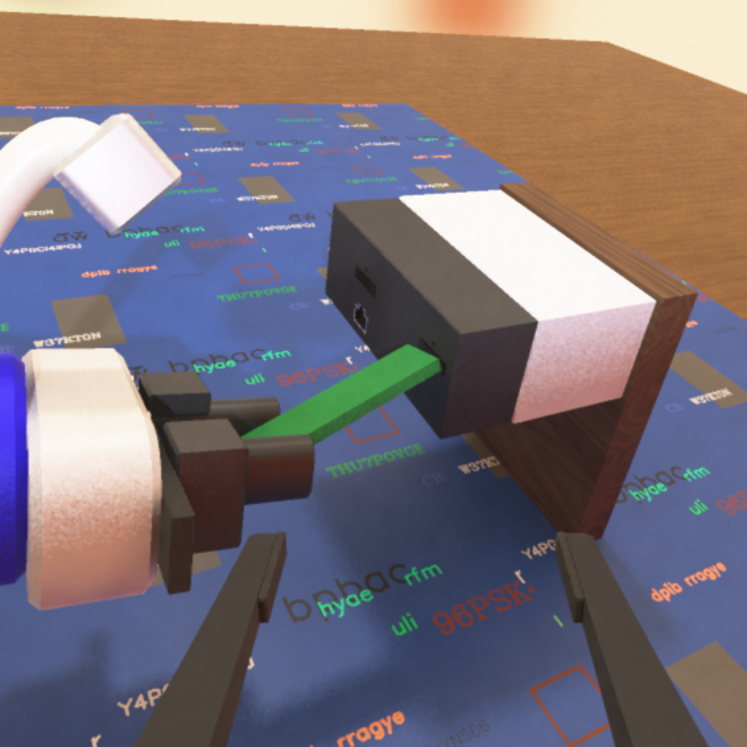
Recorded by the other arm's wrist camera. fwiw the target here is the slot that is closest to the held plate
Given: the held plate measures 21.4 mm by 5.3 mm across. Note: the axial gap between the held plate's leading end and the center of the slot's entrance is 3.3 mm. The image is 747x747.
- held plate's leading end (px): (424, 356)
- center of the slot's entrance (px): (431, 355)
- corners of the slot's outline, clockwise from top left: (419, 334), (446, 365), (444, 378), (417, 347)
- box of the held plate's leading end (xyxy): [408, 343, 441, 370]
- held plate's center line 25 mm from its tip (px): (372, 386)
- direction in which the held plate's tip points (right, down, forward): [0.79, -0.44, 0.42]
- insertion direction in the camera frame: [0.87, -0.14, 0.48]
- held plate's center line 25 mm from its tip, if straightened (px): (367, 366)
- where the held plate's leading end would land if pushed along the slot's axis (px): (431, 355)

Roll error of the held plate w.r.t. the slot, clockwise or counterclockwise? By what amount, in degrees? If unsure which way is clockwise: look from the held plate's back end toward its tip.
16.0° counterclockwise

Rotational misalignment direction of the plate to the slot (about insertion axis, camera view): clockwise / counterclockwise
counterclockwise

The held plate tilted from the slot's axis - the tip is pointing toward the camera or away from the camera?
toward

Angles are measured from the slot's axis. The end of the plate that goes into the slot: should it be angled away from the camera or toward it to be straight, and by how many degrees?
Away from the camera, 2.8°

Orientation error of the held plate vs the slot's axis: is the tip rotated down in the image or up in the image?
up

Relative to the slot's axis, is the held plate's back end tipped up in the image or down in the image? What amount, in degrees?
17.8° down
